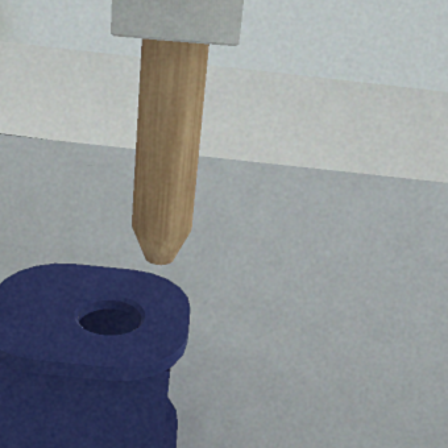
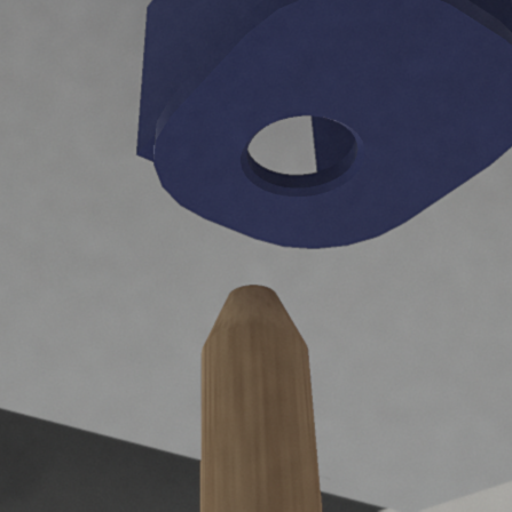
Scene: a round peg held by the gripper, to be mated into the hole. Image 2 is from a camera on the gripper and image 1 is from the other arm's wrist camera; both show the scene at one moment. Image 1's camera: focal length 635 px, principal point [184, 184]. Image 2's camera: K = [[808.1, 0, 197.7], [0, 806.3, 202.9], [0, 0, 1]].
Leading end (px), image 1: [159, 258]
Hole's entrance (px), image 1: [110, 314]
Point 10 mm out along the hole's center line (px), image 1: [111, 278]
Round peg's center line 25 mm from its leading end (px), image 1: [167, 155]
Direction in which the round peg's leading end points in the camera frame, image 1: [-0.08, 0.92, 0.37]
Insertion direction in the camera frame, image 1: [-0.09, 0.92, 0.37]
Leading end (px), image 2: [252, 297]
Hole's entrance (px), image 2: [302, 158]
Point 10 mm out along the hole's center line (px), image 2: [307, 216]
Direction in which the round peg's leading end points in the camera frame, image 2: [0.01, -0.79, 0.61]
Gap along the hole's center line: 17 mm
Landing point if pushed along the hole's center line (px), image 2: [248, 195]
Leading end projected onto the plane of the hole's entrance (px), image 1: [154, 321]
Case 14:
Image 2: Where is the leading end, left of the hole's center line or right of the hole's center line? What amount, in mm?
8 mm left
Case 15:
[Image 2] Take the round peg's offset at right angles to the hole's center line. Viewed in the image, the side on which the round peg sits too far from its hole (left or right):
Left
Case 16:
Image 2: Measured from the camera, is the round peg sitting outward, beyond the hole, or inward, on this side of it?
Outward
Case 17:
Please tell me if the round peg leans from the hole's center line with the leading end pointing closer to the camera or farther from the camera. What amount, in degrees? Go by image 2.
0.4° farther
